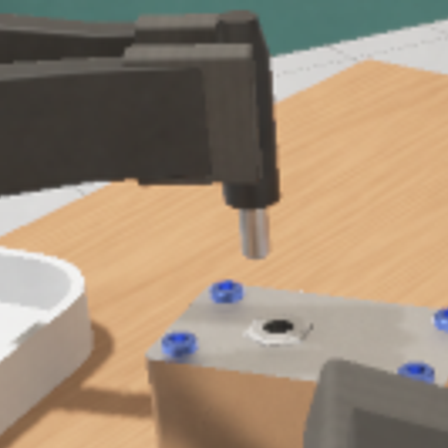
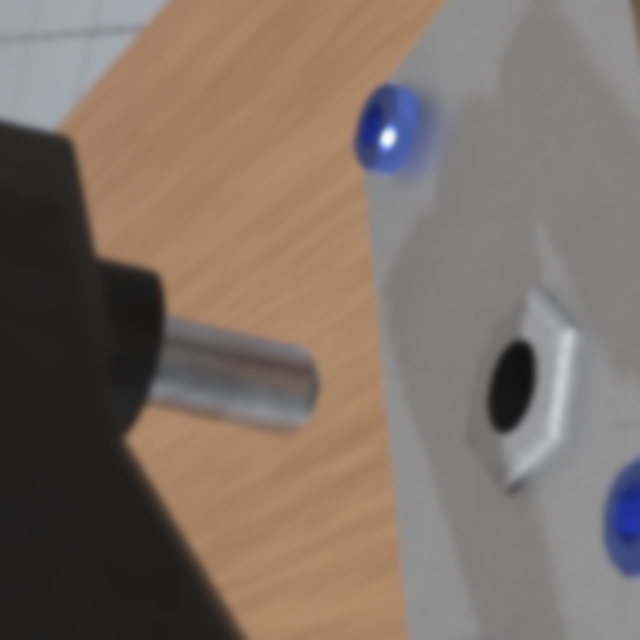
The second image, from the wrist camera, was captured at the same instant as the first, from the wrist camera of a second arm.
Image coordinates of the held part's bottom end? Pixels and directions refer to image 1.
[256, 255]
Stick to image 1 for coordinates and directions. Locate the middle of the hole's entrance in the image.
[278, 327]
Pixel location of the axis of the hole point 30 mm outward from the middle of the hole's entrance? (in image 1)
[267, 173]
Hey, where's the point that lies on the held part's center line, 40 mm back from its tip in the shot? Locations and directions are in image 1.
[238, 34]
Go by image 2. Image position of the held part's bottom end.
[305, 394]
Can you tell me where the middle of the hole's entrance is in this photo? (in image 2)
[512, 386]
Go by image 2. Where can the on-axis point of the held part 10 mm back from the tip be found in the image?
[148, 358]
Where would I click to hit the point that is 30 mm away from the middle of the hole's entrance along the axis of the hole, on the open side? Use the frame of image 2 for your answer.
[50, 278]
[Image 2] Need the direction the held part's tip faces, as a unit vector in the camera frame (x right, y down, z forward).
[0.96, 0.22, 0.19]
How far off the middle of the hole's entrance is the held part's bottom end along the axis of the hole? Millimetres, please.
13.6 mm
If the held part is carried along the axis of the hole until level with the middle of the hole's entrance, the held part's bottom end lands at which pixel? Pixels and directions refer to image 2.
[513, 441]
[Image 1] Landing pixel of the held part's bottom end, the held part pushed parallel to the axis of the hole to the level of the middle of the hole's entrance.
[262, 323]
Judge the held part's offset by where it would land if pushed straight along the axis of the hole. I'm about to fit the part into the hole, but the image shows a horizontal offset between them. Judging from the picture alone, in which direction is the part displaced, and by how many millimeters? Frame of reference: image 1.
Left, 3.0 mm.
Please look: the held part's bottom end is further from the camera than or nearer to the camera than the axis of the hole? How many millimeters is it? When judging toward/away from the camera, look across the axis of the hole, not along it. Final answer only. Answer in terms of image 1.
further, 2.1 mm
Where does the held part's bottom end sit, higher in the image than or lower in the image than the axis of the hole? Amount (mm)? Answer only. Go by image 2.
lower, 3.3 mm
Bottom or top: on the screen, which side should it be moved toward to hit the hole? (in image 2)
top
